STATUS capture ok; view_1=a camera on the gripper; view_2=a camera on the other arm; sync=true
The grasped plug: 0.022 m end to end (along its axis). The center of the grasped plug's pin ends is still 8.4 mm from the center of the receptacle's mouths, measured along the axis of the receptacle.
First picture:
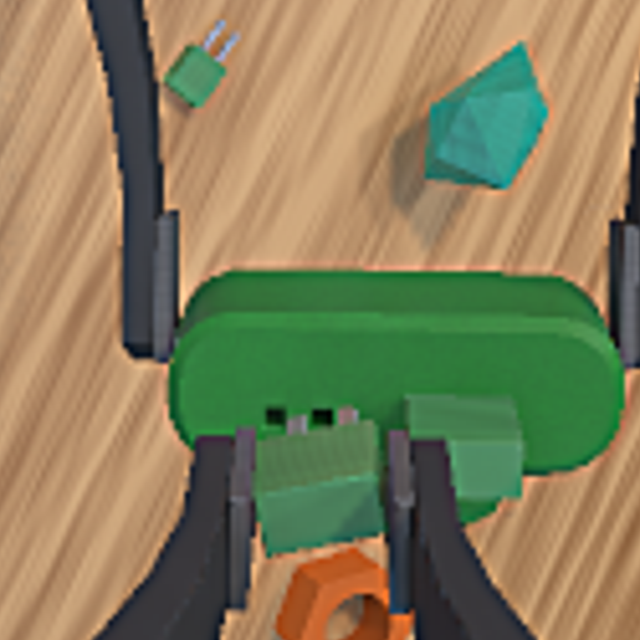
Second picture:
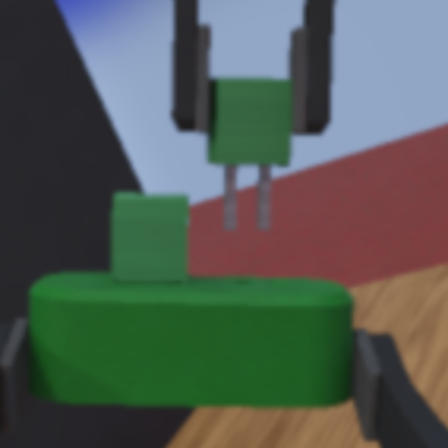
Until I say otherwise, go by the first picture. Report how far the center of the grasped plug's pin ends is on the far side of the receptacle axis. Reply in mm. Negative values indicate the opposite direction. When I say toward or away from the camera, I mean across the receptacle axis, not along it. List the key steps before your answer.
The first picture: tip at (322, 418), receptacle at (297, 418)
The second picture: tip at (246, 229), receptacle at (260, 282)
Let g be the gap along the axis, d the offset away from the first picture's camera, and s the offset to the right in the first picture
s ≈ 2.5 mm
In the first picture it looks -0.1 mm out along the axis: 0.38 g + 0.92 d - 0.02 s = -0.1
In the second picture it looks 7.6 mm out along the axis: 0.99 g + 0.17 d - 0.01 s = 7.6
Solving: g = 8.3 mm, d = -3.5 mm
Final answer: -3.5
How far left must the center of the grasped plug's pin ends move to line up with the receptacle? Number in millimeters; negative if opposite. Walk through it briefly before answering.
Tip at (322, 418), receptacle at (297, 418)
Gap along the axis ≈ 8.4 mm
Pushed straight in, it lands at (322, 388)
Its miss has a component of 24.2 px right
Scale that way ≈ 9.65 px/mm
Offset = 24.2 / 9.65 = 2.5 mm
Final answer: 2.5
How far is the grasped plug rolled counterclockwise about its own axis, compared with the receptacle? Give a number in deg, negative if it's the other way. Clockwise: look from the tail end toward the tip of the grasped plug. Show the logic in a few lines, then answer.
Across its tip, its midline runs from (289, 425) to (355, 412)
Matched to the receptacle, that would run from (288, 418) to (355, 419)
So it's rolled about 13° counterclockwise
Final answer: 13
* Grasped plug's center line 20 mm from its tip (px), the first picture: (320, 505)
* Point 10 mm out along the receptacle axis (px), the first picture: (295, 457)
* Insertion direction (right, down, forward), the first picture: [-0.02, -0.27, 0.96]
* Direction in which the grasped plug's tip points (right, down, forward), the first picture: [-0.02, -0.27, 0.96]
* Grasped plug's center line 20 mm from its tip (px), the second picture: (250, 93)
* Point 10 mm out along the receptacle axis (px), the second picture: (262, 216)
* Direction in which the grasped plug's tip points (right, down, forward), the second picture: [-0.02, 1.00, 0.07]
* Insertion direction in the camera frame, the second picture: [-0.02, 1.00, 0.07]
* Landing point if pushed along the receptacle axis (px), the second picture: (244, 286)
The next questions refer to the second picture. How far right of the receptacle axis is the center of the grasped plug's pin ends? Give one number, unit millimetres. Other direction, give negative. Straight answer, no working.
-2.4
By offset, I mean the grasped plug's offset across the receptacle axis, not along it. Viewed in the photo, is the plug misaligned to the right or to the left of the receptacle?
Left
